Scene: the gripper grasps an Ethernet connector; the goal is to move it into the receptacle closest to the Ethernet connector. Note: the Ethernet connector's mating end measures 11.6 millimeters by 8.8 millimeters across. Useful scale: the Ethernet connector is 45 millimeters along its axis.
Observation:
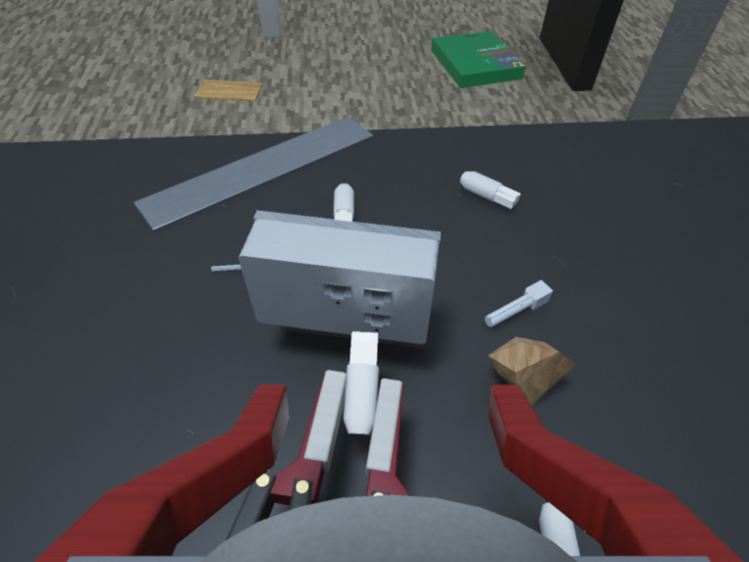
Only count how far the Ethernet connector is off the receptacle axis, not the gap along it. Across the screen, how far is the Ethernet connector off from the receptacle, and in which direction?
4.1 mm to the left

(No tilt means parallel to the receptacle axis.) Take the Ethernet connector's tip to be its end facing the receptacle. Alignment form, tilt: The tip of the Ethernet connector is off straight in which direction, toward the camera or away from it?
The tip is off straight by 19° toward the camera.

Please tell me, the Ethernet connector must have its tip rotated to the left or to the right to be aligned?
To the right.

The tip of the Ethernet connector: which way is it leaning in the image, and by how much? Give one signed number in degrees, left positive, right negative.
8°
